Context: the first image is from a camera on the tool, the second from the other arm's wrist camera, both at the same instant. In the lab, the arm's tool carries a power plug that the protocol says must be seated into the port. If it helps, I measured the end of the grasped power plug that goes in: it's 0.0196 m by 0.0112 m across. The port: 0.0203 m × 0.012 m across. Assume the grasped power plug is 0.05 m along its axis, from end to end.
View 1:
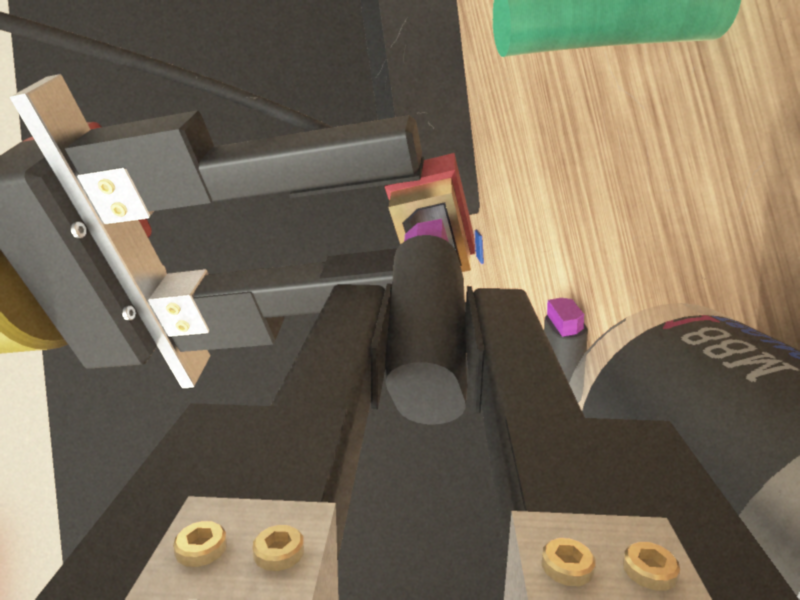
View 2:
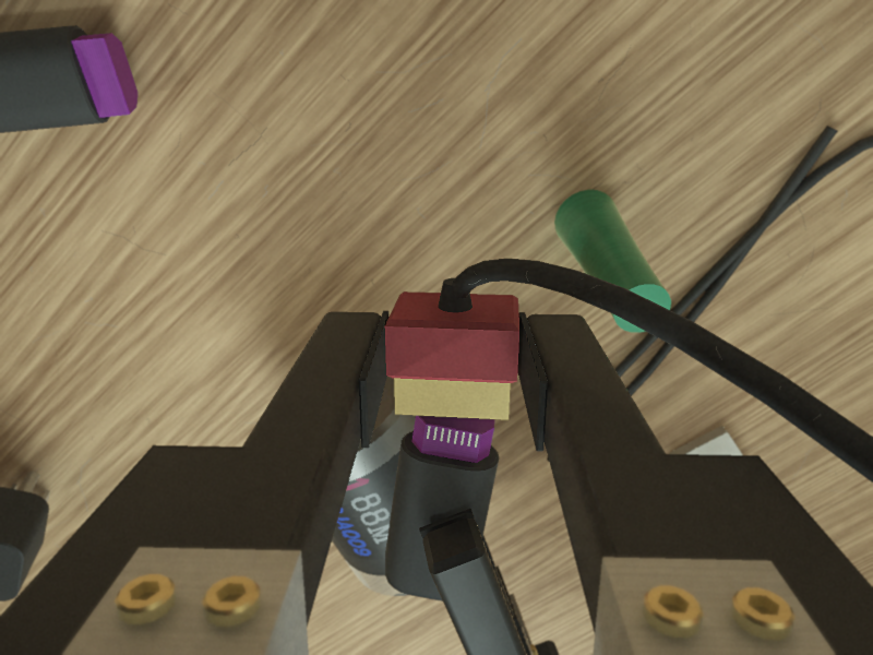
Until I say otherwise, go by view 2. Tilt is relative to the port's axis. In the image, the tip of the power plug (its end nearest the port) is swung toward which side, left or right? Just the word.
right
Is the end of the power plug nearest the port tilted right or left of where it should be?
right
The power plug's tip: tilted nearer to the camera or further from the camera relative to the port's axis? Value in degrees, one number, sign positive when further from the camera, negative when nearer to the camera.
2
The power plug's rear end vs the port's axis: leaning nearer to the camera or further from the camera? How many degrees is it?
nearer, 2 degrees
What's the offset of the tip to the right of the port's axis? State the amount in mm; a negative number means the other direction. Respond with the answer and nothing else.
0.3
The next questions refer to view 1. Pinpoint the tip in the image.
(430, 248)
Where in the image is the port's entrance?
(431, 239)
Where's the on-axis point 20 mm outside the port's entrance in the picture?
(430, 279)
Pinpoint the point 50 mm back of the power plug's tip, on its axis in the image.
(426, 395)
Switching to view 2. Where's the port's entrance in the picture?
(454, 398)
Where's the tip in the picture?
(455, 417)
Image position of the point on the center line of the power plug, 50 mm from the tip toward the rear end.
(427, 577)
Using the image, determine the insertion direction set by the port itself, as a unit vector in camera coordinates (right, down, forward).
[0.00, -0.93, -0.38]
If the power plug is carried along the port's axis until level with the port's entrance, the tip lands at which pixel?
(455, 398)
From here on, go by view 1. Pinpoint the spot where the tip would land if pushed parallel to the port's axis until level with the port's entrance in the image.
(430, 238)
